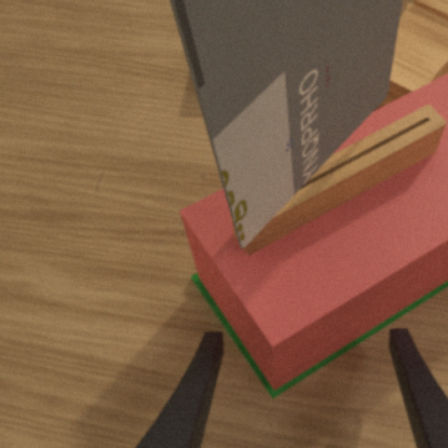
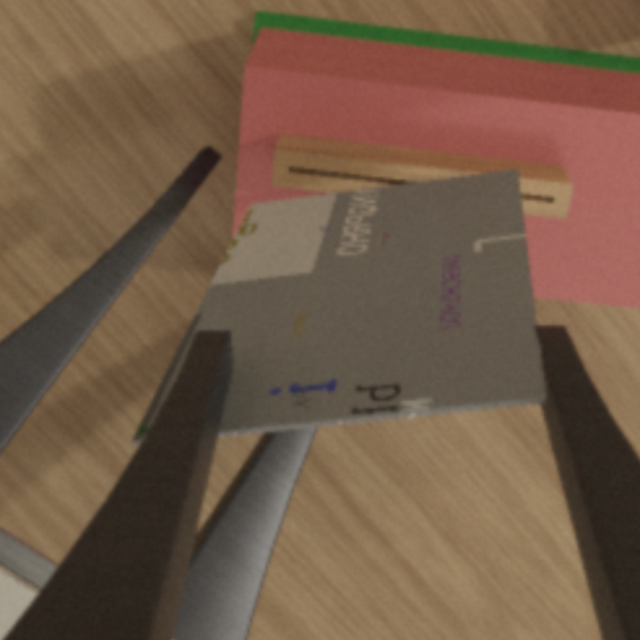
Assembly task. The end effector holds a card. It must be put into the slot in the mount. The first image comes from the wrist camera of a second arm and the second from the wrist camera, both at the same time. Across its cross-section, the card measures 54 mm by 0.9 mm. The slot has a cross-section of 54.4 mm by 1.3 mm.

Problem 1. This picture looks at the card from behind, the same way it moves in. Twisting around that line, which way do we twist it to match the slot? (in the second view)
Clockwise.
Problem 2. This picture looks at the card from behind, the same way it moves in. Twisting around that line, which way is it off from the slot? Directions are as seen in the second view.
Counterclockwise.
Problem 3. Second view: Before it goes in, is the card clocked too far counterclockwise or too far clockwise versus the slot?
counterclockwise
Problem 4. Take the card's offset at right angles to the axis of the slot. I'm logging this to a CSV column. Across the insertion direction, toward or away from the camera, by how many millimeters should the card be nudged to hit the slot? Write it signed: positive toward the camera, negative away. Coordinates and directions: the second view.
-1
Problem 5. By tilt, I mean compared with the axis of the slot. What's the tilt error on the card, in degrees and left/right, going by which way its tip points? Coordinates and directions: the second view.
5° right
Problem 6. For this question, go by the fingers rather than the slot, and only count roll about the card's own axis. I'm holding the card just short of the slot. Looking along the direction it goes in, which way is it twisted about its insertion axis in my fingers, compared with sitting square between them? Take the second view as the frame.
Counterclockwise
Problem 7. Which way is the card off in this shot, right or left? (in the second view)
It's off to the left.
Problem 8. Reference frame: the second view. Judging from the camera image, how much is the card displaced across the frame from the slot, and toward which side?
8 mm toward the left
